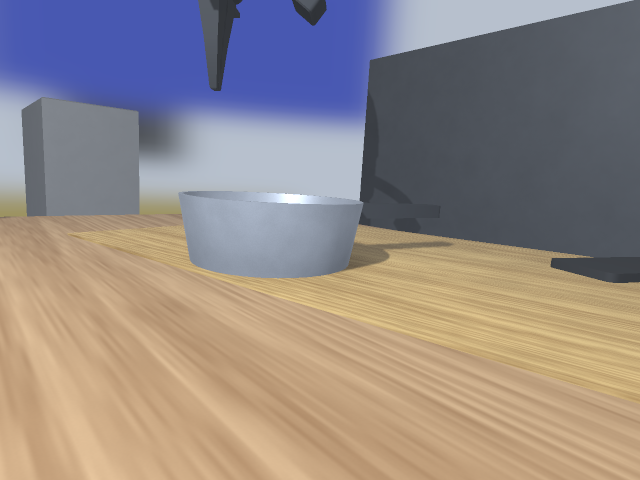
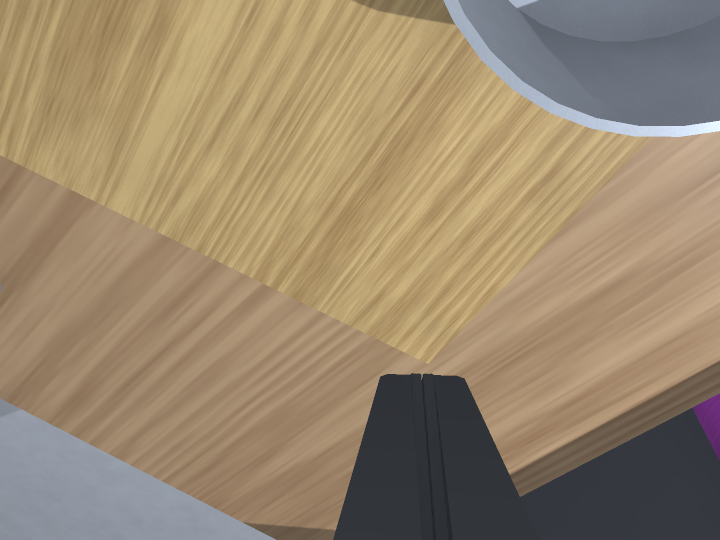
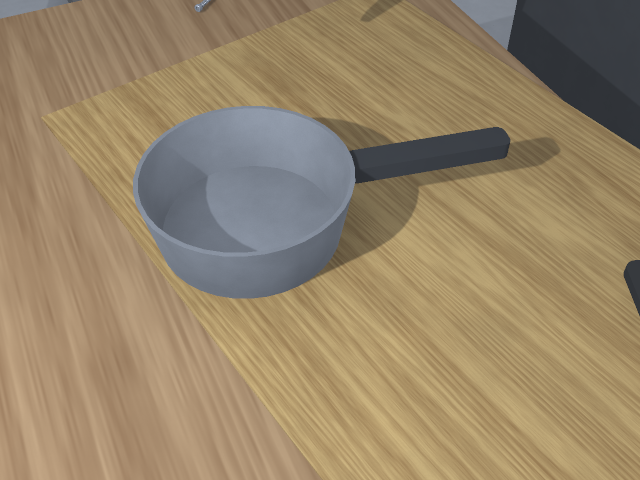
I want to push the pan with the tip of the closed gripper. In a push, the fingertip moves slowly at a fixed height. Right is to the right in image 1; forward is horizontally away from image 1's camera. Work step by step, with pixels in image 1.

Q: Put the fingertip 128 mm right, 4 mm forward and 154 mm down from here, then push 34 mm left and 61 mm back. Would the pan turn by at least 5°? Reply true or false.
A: Center of mass: (279, 236)
Path: (327, 240) to (294, 247)
Looking along the push, its line passes 1 mm right of the center of mass.
That leaves almost no lever to turn it.
Answer: false
